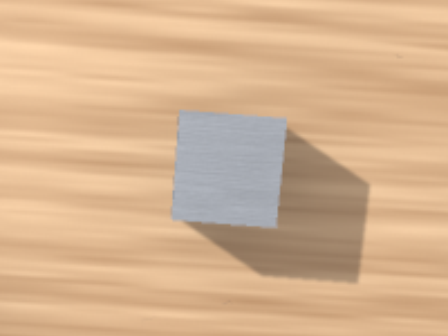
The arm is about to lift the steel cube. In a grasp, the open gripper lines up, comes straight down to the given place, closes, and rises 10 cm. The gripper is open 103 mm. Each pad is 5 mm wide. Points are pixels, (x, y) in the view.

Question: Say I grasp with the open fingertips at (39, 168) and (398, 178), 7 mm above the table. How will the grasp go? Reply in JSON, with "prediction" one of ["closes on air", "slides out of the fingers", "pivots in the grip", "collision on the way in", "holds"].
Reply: {"prediction": "holds"}
